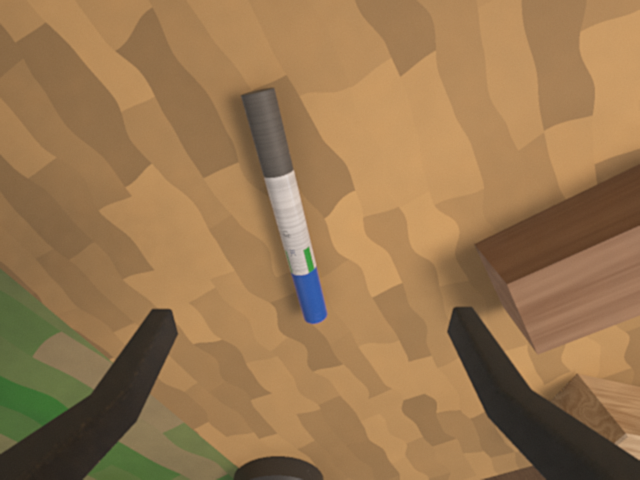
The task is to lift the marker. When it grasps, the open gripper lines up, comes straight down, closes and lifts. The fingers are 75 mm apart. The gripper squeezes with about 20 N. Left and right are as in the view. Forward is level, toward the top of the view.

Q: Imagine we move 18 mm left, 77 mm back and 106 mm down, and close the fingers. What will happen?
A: It's held firmly, and lifts cleanly.

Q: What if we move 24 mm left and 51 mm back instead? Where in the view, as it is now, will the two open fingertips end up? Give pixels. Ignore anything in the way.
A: [136, 436] and [355, 433]

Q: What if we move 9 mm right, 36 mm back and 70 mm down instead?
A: [256, 278] and [406, 278]
